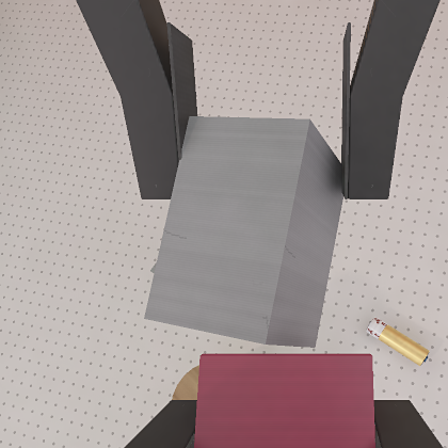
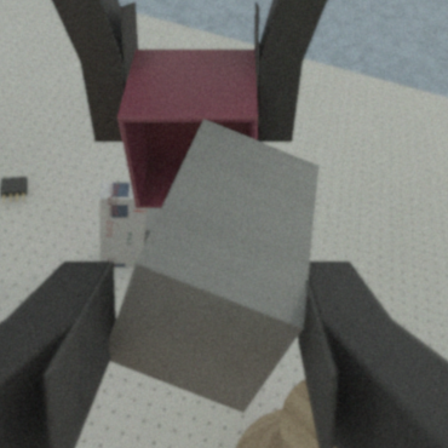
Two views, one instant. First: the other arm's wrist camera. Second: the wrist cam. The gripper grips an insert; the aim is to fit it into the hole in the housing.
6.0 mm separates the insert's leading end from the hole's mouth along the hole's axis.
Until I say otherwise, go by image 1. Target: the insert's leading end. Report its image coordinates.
(236, 334)
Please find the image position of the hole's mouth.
(291, 361)
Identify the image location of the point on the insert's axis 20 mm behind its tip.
(254, 247)
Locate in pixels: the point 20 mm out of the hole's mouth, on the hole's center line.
(292, 274)
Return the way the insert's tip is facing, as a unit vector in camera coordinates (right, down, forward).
[-0.19, 0.98, -0.09]
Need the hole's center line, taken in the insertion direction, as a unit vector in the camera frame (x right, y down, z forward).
[0.00, 0.97, -0.25]
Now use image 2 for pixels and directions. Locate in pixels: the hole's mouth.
(191, 167)
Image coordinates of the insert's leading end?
(241, 186)
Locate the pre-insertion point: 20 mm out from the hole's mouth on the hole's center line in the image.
(185, 232)
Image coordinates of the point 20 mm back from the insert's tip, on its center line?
(224, 244)
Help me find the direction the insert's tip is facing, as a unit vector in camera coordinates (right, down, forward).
[0.18, -0.52, 0.83]
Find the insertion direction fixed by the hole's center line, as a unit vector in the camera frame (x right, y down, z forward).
[0.00, -0.66, 0.75]
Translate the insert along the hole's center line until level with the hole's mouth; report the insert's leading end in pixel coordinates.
(241, 168)
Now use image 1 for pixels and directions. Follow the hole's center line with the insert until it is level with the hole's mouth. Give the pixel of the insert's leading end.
(235, 361)
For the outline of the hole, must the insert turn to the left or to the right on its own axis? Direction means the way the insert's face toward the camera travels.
Right
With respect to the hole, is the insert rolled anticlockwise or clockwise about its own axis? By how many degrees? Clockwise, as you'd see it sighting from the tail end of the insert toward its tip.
18° clockwise
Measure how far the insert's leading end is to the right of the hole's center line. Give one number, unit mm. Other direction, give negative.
-12.3
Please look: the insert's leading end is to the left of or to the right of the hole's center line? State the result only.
Left
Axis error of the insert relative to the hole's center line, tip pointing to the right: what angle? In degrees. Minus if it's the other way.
-10
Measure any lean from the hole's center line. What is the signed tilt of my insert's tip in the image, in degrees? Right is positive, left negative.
-10°
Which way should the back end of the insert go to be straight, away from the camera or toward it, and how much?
Away from the camera, 10 degrees.
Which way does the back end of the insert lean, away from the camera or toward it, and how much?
Toward the camera, 10 degrees.
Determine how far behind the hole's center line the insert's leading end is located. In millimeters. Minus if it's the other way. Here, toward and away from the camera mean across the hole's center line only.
1.8
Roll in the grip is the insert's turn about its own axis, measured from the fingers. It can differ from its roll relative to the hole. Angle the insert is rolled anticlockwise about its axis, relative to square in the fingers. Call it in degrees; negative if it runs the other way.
-19
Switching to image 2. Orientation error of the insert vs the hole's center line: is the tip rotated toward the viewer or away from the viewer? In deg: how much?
9° away
